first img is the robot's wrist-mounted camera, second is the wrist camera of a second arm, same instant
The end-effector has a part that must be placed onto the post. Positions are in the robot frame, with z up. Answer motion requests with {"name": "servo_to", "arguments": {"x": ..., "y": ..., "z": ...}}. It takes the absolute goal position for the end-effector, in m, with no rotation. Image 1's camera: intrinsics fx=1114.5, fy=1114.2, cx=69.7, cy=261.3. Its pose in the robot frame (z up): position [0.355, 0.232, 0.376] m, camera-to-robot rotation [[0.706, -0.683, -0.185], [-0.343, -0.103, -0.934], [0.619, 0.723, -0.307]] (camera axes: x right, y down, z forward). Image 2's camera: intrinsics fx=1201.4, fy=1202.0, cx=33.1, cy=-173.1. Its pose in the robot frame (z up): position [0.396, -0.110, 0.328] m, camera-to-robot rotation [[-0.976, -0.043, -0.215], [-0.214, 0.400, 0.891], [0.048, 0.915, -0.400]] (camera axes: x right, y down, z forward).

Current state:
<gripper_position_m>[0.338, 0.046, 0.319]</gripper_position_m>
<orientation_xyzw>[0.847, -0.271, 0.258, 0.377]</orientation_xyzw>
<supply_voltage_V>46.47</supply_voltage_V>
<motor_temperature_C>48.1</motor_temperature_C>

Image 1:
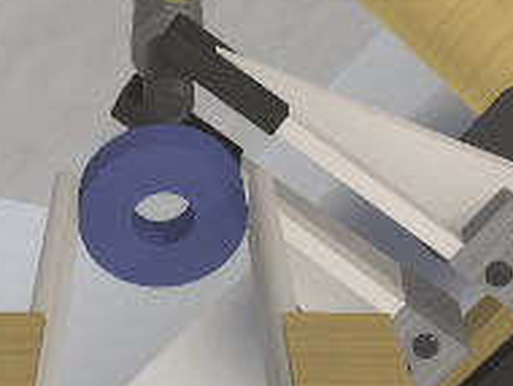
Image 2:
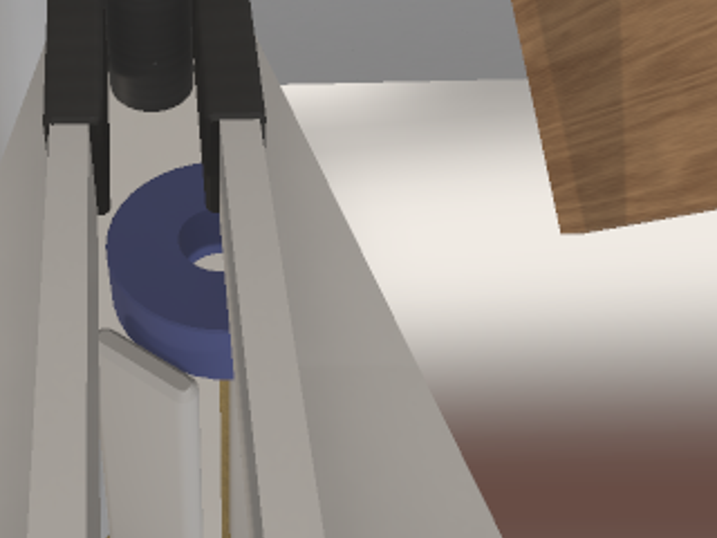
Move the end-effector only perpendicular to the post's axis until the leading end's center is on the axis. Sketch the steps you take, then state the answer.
Now at [0.338, 0.046, 0.319]
Move by [0.007, 0.004, -0.003]
x: 0.338 + 0.007 = 0.345
y: 0.046 + 0.004 = 0.050
z: 0.319 - 0.003 = 0.316
Answer: {"name": "servo_to", "arguments": {"x": 0.345, "y": 0.050, "z": 0.316}}
